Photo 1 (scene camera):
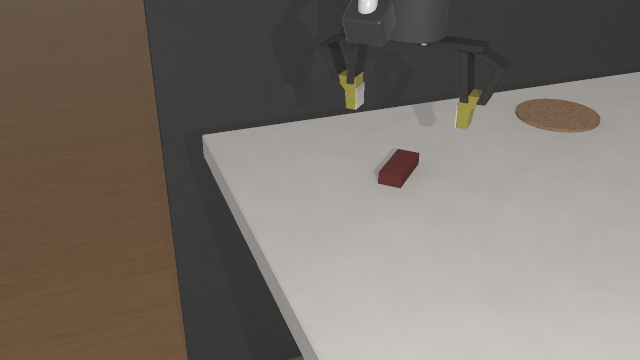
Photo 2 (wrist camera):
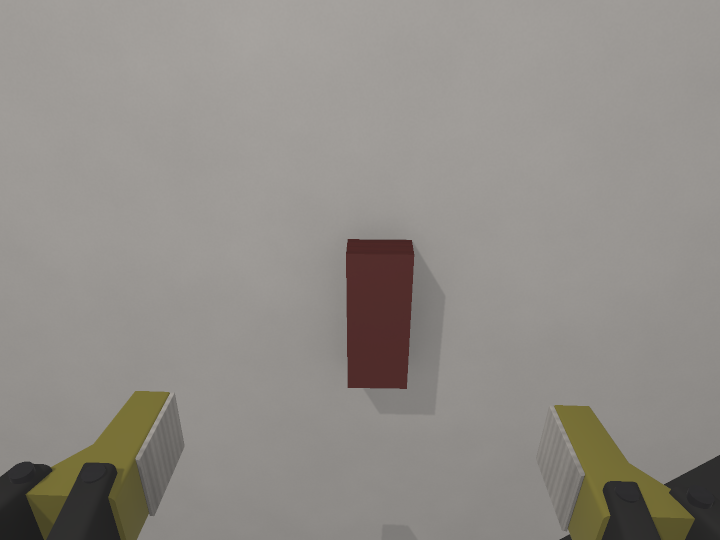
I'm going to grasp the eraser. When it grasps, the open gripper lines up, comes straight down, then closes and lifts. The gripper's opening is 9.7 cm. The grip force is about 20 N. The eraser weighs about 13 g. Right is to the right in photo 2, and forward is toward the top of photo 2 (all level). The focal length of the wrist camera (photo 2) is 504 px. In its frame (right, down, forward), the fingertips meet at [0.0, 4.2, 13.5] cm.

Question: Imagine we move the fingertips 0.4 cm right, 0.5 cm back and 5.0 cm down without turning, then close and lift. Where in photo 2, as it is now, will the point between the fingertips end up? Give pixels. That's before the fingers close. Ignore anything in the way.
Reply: [374, 335]

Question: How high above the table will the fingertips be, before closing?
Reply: 1.5 cm

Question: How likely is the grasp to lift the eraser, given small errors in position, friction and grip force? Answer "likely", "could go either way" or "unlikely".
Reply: unlikely

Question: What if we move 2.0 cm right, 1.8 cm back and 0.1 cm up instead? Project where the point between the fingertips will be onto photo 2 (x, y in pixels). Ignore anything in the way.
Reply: [431, 477]

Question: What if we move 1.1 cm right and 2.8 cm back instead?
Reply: [399, 497]

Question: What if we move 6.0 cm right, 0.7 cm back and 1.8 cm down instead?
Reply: [559, 402]

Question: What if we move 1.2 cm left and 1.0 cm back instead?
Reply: [316, 451]
